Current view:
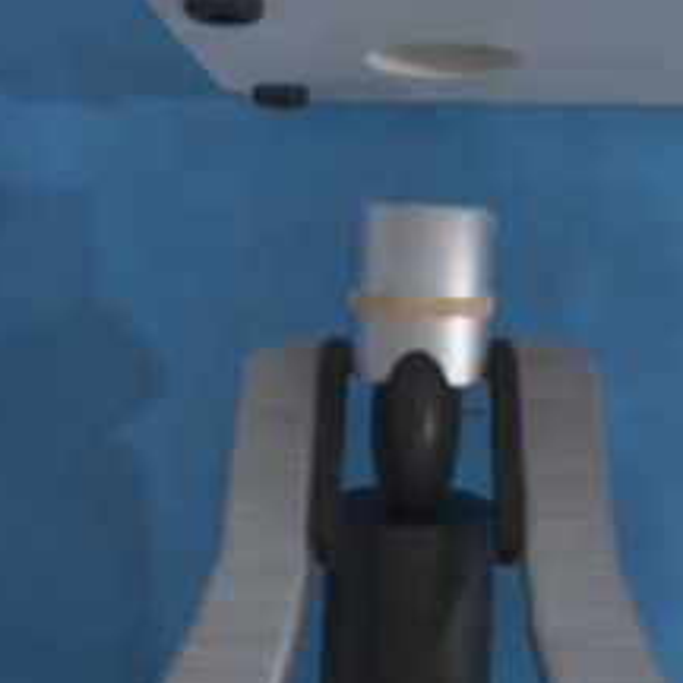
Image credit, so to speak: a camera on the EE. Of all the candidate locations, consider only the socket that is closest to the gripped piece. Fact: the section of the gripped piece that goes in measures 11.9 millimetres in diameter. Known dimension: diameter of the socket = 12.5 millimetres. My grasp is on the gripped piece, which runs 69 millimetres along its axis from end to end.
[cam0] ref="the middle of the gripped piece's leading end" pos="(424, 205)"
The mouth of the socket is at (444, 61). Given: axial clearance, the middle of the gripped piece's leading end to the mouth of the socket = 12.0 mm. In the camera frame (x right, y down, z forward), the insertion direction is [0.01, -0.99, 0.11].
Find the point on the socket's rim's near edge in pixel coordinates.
(445, 43)
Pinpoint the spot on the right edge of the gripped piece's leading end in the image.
(492, 208)
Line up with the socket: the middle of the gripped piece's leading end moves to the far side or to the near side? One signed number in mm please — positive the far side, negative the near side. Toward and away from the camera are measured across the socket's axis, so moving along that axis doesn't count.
-0.8
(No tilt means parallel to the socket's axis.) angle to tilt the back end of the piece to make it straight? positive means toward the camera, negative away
+5°
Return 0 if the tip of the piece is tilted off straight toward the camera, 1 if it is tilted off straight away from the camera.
0
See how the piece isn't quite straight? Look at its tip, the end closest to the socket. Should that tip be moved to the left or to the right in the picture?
Left
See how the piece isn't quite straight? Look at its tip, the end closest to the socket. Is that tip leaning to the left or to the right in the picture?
Right
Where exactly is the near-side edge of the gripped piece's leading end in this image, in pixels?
(423, 204)
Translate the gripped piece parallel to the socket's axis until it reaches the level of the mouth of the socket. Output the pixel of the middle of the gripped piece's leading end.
(426, 63)
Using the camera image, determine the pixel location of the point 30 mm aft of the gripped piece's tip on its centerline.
(409, 571)
